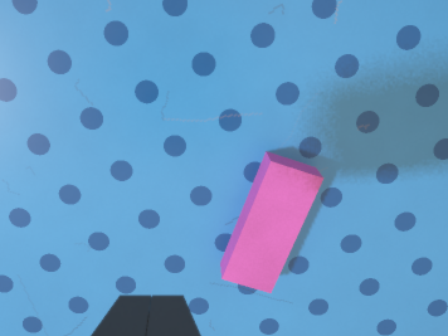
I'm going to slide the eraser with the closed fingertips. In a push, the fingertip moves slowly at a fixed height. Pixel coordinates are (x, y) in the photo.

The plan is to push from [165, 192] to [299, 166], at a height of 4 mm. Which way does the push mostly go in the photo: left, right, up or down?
right

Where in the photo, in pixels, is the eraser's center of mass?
[268, 223]

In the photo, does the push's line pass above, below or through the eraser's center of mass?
Above it

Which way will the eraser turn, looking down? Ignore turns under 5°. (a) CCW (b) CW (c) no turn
b
